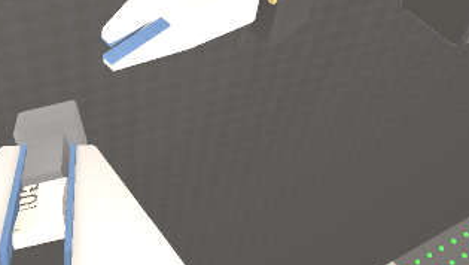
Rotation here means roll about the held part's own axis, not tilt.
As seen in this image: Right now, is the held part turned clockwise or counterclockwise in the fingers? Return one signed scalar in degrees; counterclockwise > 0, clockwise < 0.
14

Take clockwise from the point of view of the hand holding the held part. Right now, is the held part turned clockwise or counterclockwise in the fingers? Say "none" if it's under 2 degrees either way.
Counterclockwise

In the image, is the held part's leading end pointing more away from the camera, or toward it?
Away

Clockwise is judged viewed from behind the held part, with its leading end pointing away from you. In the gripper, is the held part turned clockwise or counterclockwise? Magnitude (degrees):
Counterclockwise, 14 degrees
